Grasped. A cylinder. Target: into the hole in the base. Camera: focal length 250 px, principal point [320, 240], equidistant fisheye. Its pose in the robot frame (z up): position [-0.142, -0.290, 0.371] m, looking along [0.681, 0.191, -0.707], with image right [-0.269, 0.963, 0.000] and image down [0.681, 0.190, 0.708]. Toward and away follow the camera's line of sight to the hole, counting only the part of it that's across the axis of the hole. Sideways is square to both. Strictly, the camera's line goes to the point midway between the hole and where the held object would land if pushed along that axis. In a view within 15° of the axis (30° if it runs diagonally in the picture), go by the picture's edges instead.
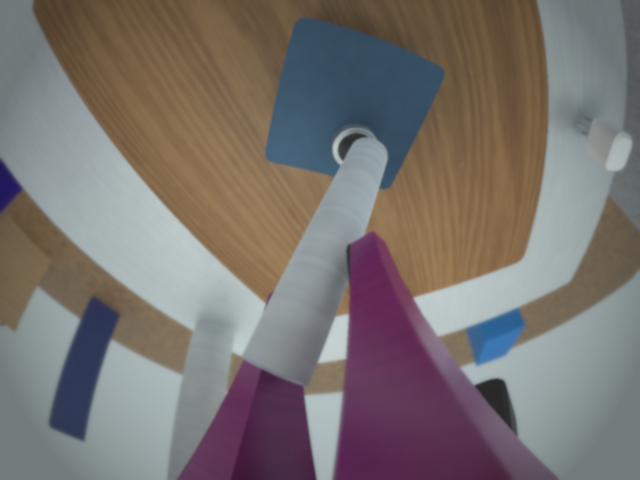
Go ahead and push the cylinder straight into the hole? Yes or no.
No. Tilt the cylinder's tail end 21.6° to the right, pivoting on its tip. Move the cylinder 4.2 mm to the left and 1.1 mm away from the viewer. Then slide it straight in.
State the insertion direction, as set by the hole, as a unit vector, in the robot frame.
[0.00, 0.00, -1.00]
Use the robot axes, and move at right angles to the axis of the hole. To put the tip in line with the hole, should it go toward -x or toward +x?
+x
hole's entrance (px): [355, 149]
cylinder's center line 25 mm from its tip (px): [351, 196]
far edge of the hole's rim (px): [361, 164]
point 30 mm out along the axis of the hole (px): [367, 190]
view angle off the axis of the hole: 25.5°
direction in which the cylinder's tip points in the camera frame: [0.35, -0.74, 0.57]
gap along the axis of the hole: 9.5 mm
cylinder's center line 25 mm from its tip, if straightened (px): [382, 191]
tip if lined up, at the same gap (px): [358, 160]
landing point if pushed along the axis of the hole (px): [364, 144]
